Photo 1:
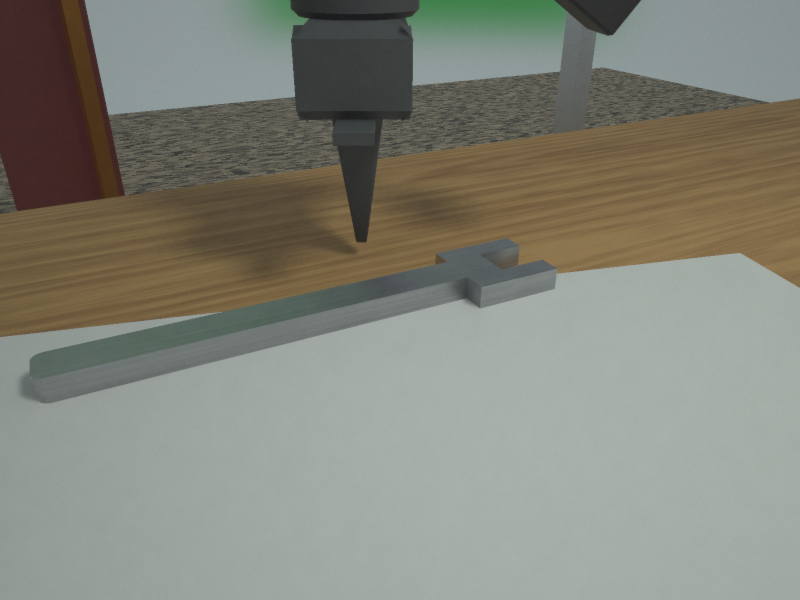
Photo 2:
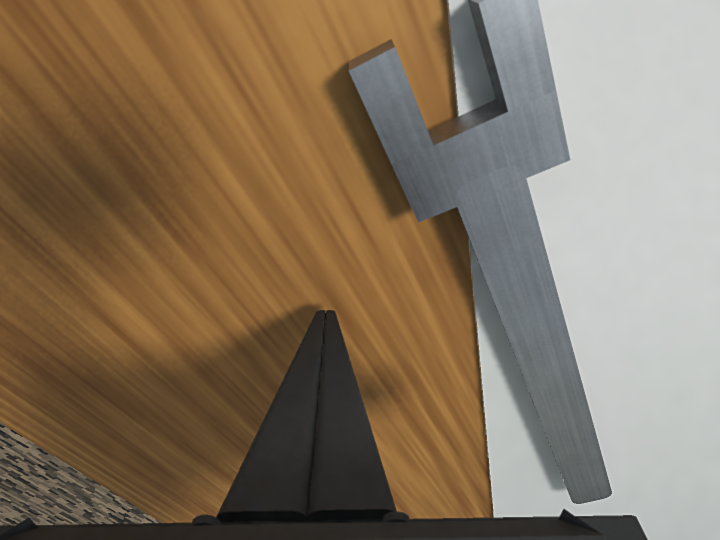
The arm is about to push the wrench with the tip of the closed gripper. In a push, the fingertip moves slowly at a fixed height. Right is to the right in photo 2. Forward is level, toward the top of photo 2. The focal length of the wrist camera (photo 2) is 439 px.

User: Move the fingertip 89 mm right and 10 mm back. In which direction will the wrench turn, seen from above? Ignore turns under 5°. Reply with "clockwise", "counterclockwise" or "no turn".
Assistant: no turn

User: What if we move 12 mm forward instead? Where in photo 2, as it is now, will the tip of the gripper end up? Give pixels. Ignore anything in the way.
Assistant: [324, 288]

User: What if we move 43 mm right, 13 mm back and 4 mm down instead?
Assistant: [444, 332]
